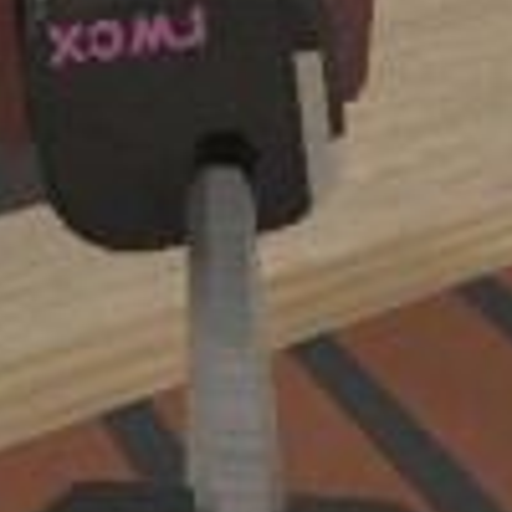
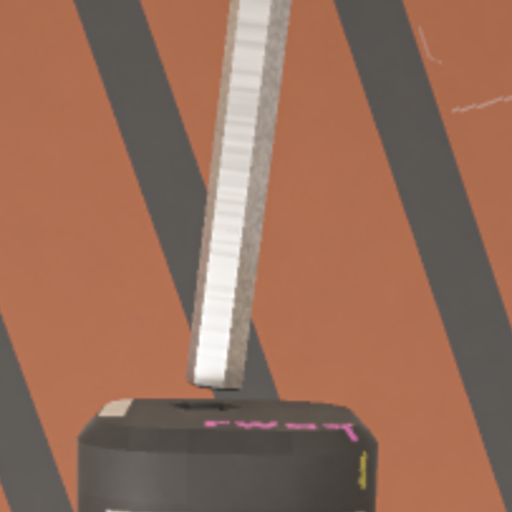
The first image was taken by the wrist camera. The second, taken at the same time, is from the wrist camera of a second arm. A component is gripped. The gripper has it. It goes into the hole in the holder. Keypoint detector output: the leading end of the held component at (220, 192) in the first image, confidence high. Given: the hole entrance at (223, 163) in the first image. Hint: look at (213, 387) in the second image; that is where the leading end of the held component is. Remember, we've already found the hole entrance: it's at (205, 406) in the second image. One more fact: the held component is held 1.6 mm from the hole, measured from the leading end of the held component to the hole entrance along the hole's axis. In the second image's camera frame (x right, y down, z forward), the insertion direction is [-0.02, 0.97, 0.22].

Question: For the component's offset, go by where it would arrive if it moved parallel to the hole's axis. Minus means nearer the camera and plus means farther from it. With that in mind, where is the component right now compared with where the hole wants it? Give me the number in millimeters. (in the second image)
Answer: +1.7 mm
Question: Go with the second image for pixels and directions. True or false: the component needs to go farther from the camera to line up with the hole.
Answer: False
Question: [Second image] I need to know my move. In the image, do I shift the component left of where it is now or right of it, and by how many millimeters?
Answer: Left of it, 0.7 mm
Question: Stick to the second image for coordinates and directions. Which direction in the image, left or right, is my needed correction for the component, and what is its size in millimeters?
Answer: Left, 0.7 mm
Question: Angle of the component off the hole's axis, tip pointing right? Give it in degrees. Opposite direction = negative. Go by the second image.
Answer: -6
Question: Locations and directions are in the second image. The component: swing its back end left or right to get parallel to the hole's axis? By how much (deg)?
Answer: 6 deg left
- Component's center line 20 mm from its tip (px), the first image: (227, 325)
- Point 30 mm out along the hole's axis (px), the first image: (287, 369)
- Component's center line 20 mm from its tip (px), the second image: (240, 165)
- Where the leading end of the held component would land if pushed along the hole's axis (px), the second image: (212, 403)
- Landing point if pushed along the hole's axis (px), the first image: (217, 184)
